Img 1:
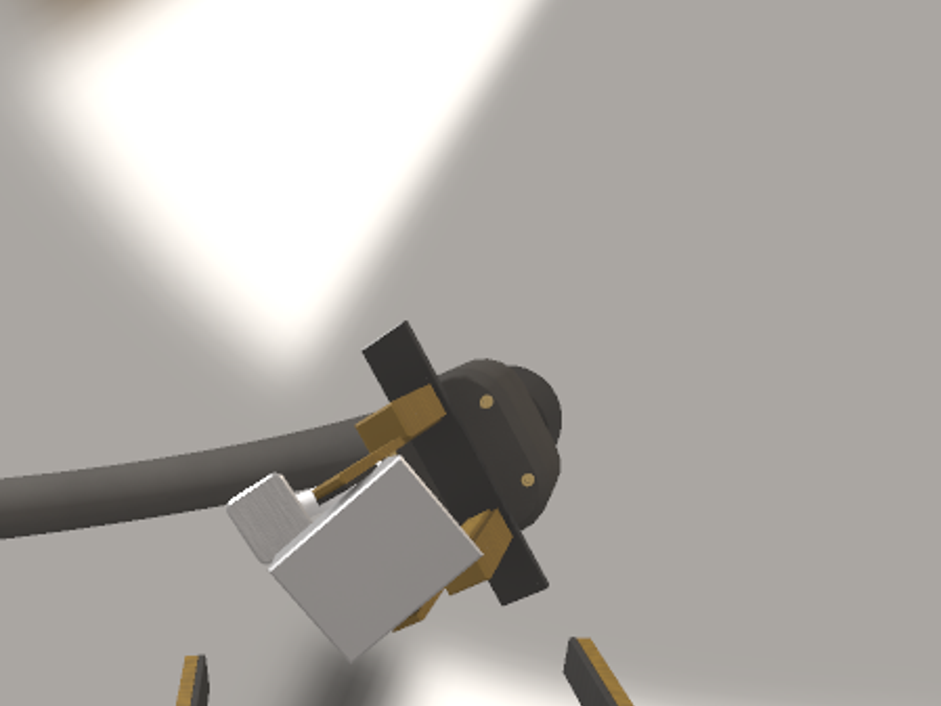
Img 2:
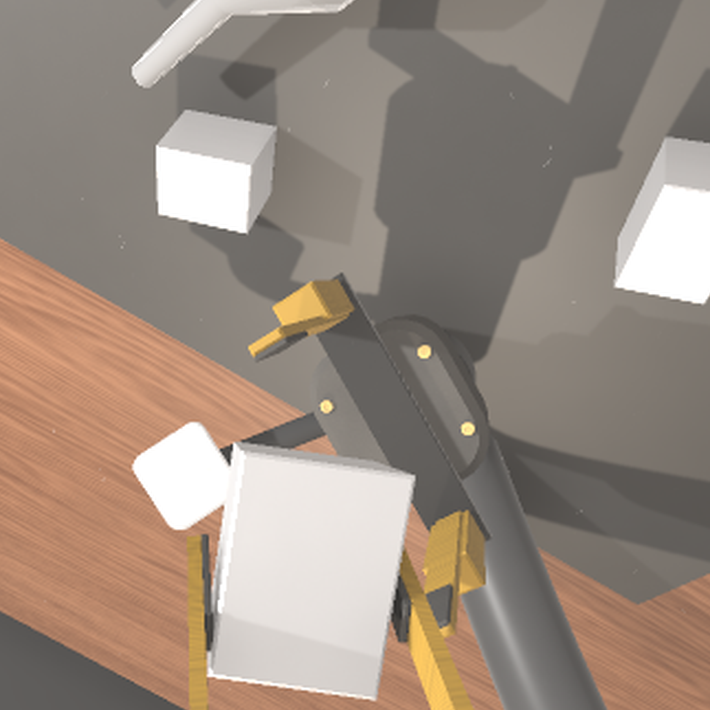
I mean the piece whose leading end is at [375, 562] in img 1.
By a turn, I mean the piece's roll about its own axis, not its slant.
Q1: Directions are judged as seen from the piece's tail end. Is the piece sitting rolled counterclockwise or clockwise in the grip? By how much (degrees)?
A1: 10.8° clockwise

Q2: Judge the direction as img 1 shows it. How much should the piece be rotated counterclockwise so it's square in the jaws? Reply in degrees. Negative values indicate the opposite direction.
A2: -10.8

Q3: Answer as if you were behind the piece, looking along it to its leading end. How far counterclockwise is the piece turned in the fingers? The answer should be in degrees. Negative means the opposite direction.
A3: -10.8

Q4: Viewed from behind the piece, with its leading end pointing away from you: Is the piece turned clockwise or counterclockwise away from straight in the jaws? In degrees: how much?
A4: 10.8° clockwise
